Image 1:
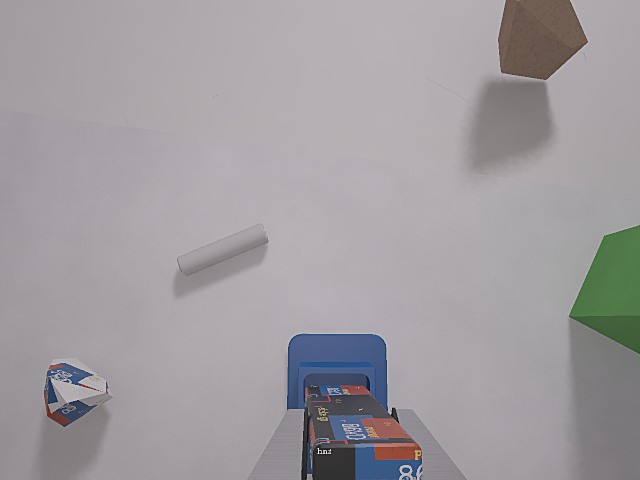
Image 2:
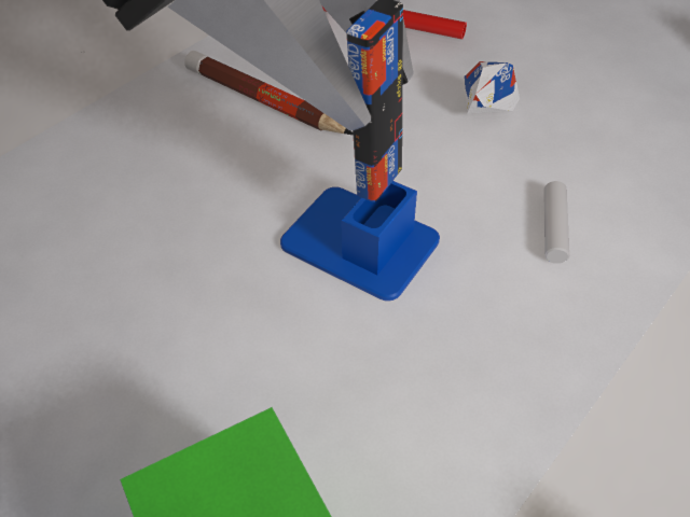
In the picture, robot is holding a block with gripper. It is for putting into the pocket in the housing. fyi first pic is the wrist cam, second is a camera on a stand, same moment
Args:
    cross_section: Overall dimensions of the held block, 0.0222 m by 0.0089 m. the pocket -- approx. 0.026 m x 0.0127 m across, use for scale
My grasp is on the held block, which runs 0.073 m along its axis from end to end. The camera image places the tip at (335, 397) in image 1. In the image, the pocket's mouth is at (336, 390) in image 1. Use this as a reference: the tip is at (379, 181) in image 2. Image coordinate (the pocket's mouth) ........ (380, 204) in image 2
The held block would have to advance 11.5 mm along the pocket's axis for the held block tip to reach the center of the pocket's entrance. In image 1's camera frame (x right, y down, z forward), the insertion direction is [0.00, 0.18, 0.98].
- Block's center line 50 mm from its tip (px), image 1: (353, 436)
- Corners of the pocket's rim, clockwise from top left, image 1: (303, 373), (369, 373), (370, 407), (303, 407)
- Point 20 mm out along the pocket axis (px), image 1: (338, 399)
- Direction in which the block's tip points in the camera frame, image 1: [-0.06, 0.16, 0.99]
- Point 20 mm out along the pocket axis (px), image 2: (381, 167)
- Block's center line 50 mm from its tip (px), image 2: (376, 77)
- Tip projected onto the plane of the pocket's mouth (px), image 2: (379, 202)
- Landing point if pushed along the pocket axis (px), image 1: (334, 392)

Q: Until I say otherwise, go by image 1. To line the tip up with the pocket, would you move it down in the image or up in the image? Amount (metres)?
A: Up, 0.0009 m

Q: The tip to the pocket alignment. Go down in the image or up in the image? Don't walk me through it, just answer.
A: Up

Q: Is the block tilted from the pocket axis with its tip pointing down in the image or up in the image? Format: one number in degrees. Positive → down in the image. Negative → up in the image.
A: -1

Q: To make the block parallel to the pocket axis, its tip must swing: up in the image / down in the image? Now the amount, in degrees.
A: Down, 1°

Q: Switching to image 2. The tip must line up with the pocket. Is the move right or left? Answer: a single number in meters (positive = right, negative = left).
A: +0.0004

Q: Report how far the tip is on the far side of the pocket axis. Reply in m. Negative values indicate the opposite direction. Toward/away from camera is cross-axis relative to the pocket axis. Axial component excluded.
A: +0.0012
